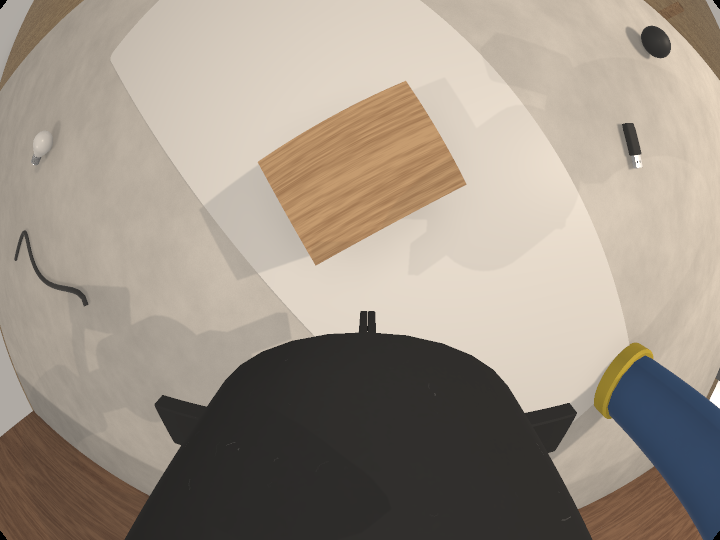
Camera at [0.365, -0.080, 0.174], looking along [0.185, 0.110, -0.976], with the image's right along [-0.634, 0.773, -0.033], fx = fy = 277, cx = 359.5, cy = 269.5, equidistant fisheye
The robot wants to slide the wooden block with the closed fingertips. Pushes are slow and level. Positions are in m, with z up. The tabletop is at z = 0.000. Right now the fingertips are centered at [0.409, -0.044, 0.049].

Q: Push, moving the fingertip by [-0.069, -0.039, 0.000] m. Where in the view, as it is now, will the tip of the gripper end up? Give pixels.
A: [397, 164]

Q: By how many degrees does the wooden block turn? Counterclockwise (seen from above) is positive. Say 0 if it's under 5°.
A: 32

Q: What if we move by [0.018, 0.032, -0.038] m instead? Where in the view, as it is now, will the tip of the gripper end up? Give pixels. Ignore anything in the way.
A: [387, 351]

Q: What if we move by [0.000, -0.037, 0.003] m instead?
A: [306, 284]
